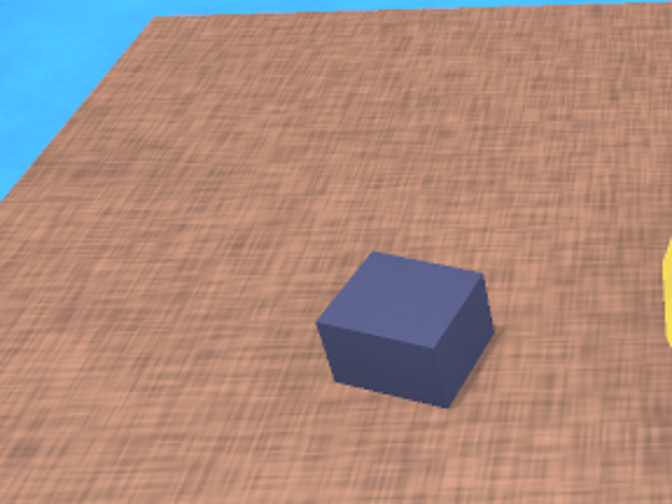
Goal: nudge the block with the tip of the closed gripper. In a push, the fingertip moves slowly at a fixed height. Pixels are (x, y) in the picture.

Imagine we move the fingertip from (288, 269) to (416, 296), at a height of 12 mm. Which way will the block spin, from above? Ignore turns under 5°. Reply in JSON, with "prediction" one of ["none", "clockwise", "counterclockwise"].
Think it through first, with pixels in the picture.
In the picture, it goes mostly right.
The center of mass is at (409, 327).
The push's line passes above the center of mass.
Pushing right, above the center of mass, turns it clockwise.
Answer: {"prediction": "clockwise"}
